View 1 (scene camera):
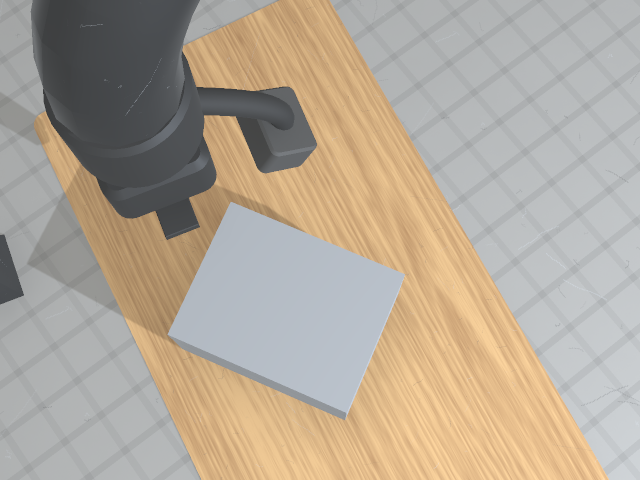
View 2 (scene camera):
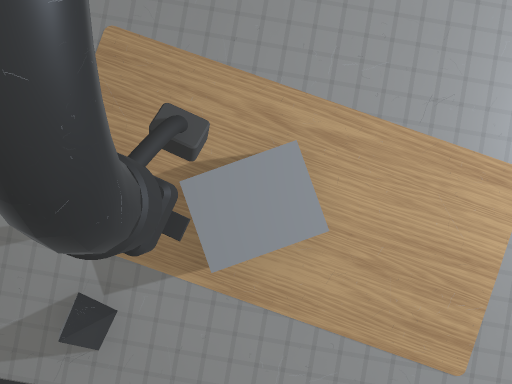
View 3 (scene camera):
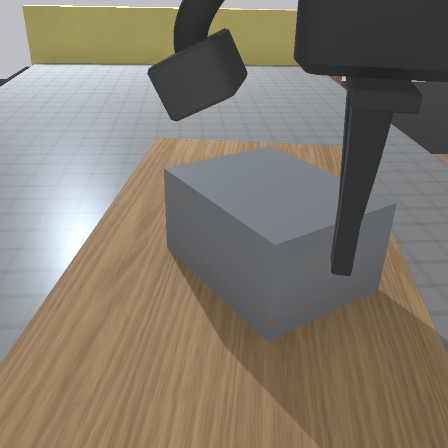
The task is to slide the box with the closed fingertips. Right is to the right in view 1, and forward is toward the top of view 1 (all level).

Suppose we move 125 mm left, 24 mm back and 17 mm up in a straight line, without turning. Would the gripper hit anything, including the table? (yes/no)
no
